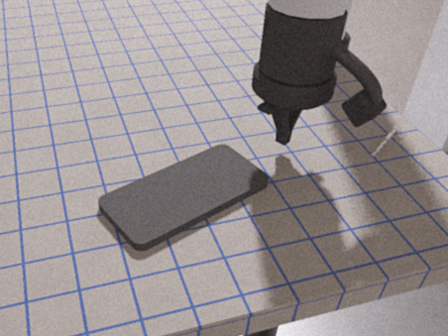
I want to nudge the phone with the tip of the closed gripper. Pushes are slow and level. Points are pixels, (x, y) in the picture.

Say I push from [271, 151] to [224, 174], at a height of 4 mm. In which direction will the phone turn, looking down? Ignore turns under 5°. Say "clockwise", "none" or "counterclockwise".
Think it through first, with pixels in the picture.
In the picture, it goes mostly left.
The center of mass is at [186, 191].
The push's line passes through the center of mass.
Pushing left, through the center of mass, slides it with almost no turn.
Answer: none
